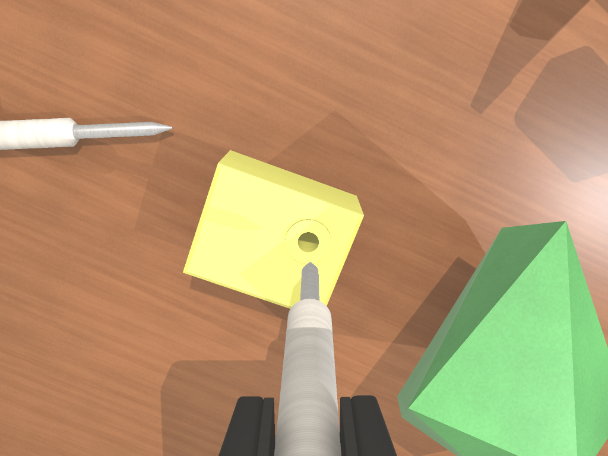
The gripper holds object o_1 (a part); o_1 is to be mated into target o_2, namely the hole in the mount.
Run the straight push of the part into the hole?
Yes. It's lined up and straight, so slide it straight in.
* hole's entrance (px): (308, 242)
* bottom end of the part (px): (310, 263)
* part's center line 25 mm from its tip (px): (309, 296)
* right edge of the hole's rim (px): (318, 242)
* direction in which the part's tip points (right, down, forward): [0.02, -0.29, 0.96]
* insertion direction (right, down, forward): [0.01, -0.29, 0.96]
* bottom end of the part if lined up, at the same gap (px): (308, 261)
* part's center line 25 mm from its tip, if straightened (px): (310, 296)
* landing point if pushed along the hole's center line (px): (310, 243)
